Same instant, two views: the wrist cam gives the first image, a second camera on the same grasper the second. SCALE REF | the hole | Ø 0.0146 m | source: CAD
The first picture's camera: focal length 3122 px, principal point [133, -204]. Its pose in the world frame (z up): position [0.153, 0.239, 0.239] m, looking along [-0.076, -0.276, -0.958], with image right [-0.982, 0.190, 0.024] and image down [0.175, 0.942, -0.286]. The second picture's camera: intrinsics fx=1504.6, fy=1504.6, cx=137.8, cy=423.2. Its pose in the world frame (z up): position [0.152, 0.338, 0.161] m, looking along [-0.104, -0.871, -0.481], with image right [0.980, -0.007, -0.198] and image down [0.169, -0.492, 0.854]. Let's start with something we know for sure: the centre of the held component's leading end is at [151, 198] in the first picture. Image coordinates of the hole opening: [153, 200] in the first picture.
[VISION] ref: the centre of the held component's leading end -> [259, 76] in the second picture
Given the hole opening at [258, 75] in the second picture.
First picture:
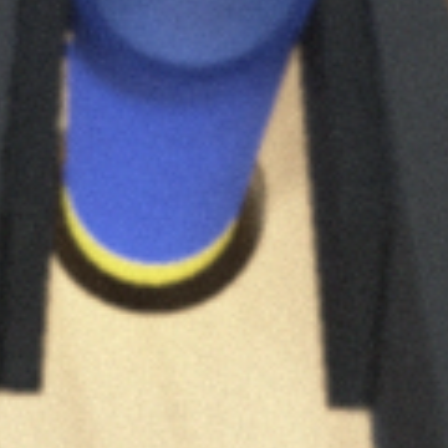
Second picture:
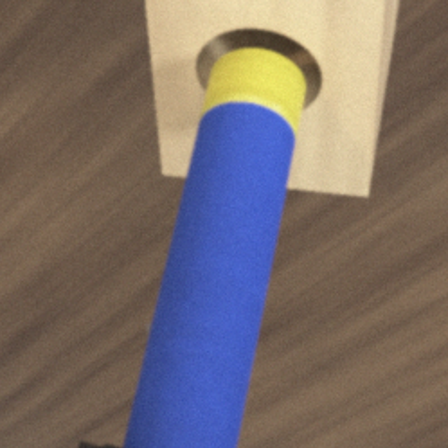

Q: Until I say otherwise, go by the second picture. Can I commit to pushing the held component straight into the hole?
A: Yes. It's lined up and straight, so slide it straight in.

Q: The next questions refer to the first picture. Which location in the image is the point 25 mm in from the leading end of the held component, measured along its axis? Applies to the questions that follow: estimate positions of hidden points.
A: [164, 126]

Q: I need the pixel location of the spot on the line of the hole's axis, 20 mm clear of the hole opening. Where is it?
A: [163, 144]

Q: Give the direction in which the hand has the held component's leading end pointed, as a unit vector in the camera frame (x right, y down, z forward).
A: [-0.02, 0.29, 0.96]

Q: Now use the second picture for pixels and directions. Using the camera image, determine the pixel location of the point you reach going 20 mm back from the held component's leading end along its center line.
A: [229, 215]

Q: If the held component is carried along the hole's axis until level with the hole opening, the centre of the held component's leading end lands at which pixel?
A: [259, 75]

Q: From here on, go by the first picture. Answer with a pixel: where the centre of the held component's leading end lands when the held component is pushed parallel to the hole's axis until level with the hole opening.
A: [151, 199]
